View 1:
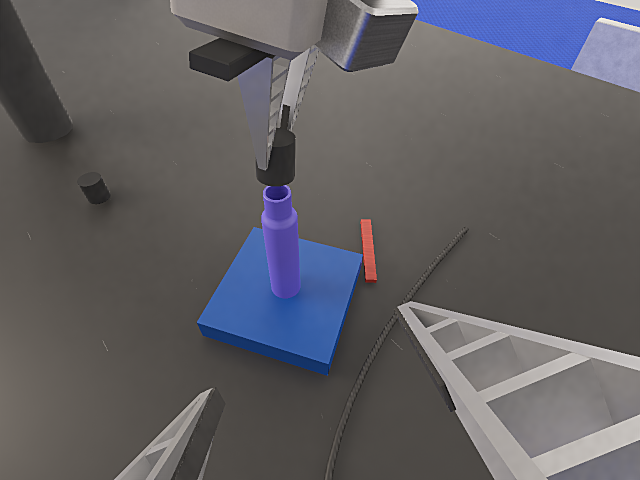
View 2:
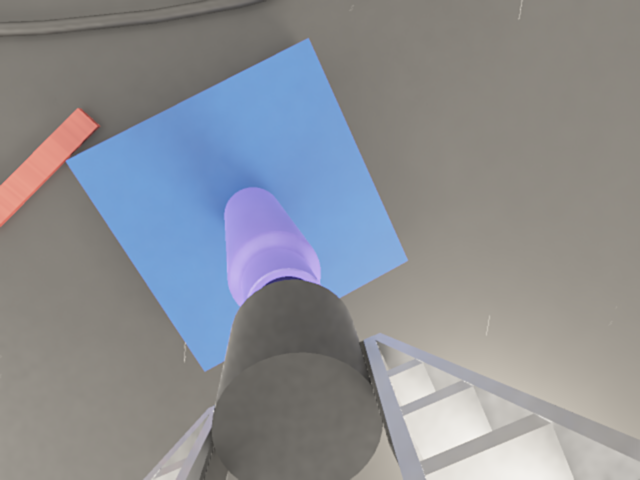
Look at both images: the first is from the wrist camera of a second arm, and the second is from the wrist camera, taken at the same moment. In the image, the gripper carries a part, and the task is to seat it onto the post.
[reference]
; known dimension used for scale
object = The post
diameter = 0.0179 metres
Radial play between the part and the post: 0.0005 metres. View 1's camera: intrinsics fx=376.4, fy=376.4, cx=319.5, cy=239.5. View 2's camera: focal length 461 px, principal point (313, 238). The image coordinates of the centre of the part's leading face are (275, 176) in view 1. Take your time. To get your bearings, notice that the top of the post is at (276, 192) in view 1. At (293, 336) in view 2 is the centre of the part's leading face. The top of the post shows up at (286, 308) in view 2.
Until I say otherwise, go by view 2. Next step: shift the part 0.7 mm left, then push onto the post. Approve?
No. That move goes the wrong way. Tilt the part's back end 7.5° right, pivoting on its leading end. Shift the part 0.7 mm right. Then slide it straight on.
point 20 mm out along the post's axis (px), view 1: (274, 166)
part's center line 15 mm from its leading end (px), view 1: (275, 153)
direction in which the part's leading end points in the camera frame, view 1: [-0.07, 0.74, 0.67]
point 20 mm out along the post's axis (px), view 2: (302, 352)
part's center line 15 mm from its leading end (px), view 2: (295, 382)
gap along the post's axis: 12.4 mm
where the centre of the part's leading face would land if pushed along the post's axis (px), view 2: (284, 311)
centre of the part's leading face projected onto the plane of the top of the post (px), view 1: (277, 191)
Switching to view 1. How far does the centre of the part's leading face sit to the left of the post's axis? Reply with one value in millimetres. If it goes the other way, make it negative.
-0.1
